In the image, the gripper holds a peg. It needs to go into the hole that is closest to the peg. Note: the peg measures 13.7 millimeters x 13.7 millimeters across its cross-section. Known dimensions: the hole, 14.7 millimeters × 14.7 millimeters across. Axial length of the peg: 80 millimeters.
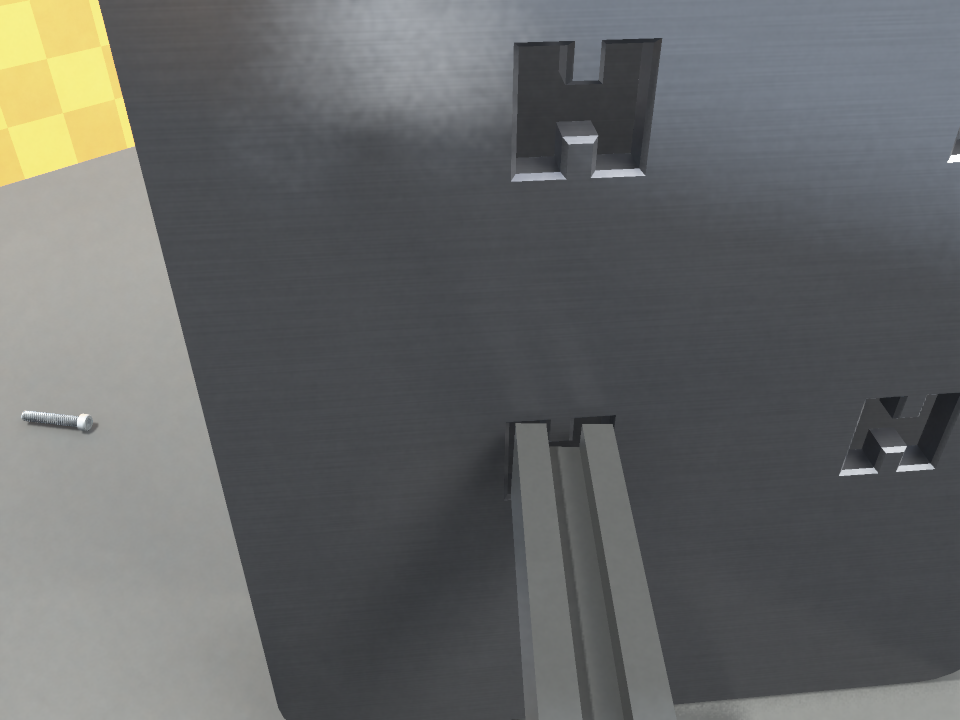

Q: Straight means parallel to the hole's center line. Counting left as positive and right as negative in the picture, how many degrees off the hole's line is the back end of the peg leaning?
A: 4°
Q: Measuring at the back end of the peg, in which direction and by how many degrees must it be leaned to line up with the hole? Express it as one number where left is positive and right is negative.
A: -4°
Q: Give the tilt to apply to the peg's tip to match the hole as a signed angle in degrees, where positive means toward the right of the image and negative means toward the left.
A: -4°
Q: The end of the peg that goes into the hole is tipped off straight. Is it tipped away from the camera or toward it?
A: away
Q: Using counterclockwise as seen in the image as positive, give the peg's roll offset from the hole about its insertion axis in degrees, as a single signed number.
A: -2
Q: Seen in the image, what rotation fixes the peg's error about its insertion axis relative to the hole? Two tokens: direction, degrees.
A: anticlockwise 2
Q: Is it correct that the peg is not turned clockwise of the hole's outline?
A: No
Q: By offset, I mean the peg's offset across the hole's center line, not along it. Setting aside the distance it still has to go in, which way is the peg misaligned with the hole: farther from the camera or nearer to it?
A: Nearer
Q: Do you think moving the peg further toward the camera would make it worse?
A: Yes
